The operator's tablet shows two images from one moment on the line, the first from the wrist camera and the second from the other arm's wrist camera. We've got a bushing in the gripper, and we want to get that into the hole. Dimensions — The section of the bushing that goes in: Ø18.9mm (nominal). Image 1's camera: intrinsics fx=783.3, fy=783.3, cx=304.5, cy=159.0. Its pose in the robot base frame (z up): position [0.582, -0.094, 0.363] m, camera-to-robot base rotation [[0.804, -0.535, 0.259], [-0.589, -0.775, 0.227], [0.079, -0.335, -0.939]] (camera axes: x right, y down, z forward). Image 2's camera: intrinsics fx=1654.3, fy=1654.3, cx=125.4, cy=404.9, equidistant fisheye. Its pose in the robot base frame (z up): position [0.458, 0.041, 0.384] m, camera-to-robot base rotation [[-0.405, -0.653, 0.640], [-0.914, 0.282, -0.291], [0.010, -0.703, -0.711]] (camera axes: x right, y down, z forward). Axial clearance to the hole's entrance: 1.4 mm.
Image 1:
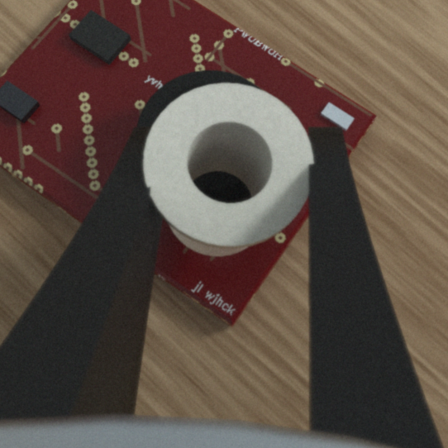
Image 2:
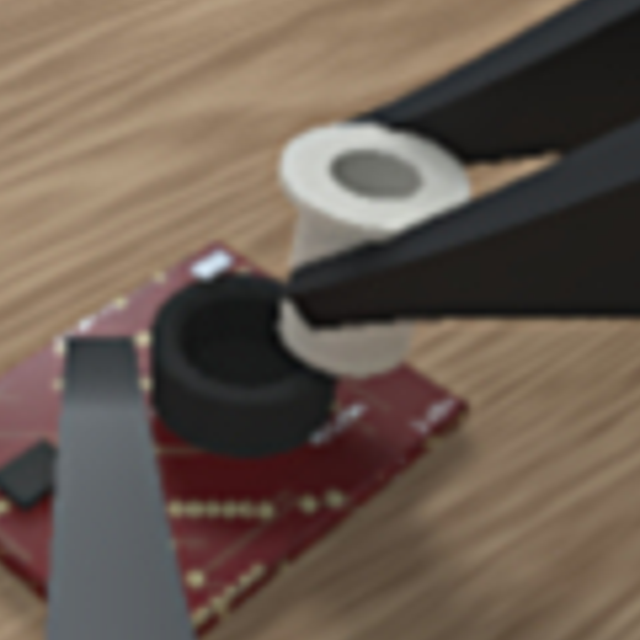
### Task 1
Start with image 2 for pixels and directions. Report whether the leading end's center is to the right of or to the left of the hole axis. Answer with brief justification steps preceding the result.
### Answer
Leading end at x=346, y=332, hole at x=246, y=334
Gap along the axis ≈ 1.4 mm
Pushed straight in, it lands at x=345, y=339
Its miss has a component of 98.8 px to the right
Scale that way ≈ 6.99 px/mm
Offset = 98.8 / 6.99 = 14.1 mm
Answer: Right
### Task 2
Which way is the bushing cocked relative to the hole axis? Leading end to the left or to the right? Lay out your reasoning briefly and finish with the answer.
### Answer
Leading end at x=346, y=332
20 mm back along its center line: x=368, y=216
If it were straight, that would be at x=361, y=223
The difference has a component of 6.7 px to the right
At about 7.4 px/mm, that's 6.7 / 7.4 = 0.9 mm
Its back end leans asin(0.9 / 20) = 3° that way, so its leading end points to the left
Answer: Left
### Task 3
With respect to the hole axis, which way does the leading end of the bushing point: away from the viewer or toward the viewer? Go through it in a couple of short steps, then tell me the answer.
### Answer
If it were straight, the bushing would be seen about 48° from end-on
It's seen about 53° from end-on
Its back end leans 53 - 48 = 5° away from the viewer, so its leading end points toward the viewer
Answer: Toward
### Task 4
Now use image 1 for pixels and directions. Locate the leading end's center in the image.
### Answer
x=217, y=204
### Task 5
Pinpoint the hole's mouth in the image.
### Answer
x=209, y=135
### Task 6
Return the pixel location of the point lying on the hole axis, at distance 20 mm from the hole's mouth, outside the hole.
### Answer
x=205, y=91
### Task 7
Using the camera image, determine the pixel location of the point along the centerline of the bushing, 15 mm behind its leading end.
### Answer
x=224, y=182
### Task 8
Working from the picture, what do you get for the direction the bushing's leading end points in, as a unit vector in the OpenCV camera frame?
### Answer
[-0.17, 0.29, 0.94]
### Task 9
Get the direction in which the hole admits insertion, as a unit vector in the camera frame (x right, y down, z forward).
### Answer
[-0.08, 0.34, 0.94]
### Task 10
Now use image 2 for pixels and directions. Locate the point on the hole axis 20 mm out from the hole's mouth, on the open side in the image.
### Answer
x=255, y=225
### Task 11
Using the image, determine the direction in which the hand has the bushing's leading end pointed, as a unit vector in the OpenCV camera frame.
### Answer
[-0.07, 0.76, 0.65]
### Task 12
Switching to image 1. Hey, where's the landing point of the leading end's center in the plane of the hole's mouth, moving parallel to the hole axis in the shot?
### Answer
x=218, y=206
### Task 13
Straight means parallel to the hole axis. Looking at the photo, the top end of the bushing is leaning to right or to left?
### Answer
right
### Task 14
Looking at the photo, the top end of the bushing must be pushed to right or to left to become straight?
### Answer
left
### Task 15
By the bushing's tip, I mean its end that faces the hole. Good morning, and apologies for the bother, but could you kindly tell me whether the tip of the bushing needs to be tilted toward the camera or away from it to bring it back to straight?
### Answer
Toward
